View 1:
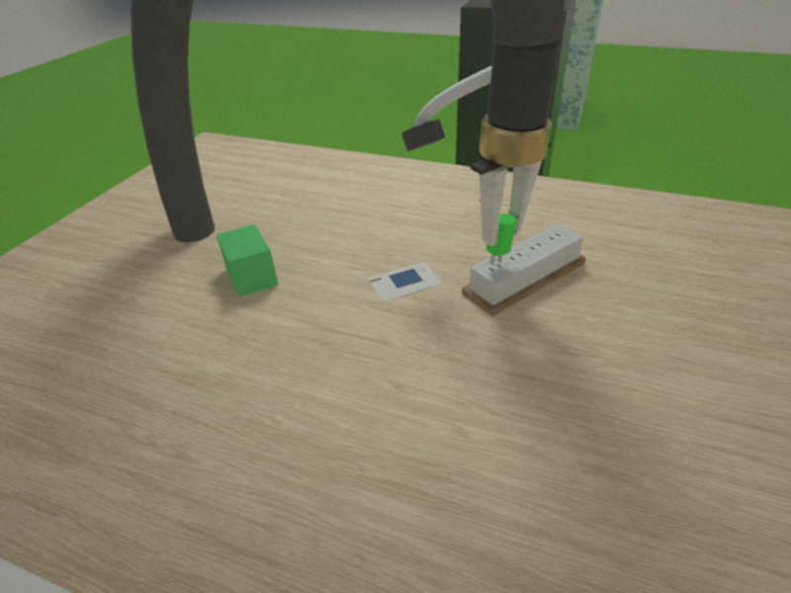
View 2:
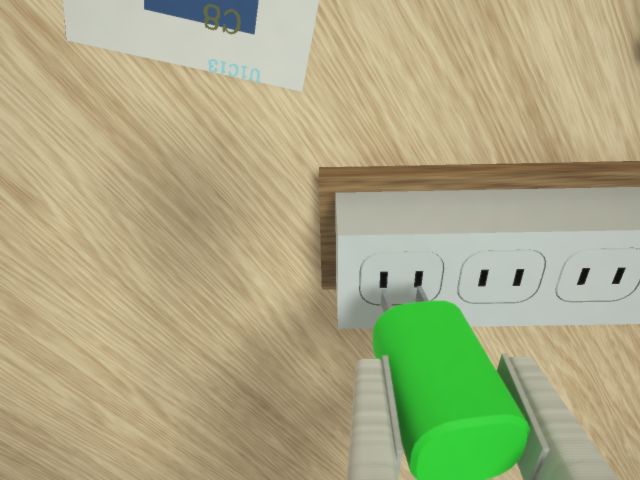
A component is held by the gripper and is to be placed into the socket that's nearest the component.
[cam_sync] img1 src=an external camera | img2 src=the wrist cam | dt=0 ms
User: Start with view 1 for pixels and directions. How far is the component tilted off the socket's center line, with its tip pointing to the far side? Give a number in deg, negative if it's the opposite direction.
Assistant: -5.6
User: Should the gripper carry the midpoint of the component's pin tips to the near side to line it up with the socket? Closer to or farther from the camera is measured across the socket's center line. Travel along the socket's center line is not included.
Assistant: No
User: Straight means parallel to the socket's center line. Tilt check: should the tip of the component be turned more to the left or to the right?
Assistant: right
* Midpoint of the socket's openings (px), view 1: (495, 267)
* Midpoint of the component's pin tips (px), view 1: (495, 263)
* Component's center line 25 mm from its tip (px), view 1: (498, 245)
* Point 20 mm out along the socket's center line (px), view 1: (496, 254)
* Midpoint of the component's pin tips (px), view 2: (400, 294)
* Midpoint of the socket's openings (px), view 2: (401, 279)
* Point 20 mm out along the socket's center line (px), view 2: (410, 316)
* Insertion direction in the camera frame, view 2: [0.00, -0.53, 0.85]
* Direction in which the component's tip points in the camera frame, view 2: [-0.13, -0.52, 0.84]
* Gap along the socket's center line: 7.2 mm
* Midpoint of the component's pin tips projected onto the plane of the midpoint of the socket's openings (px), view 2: (397, 281)
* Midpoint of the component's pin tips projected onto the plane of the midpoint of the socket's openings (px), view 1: (494, 268)
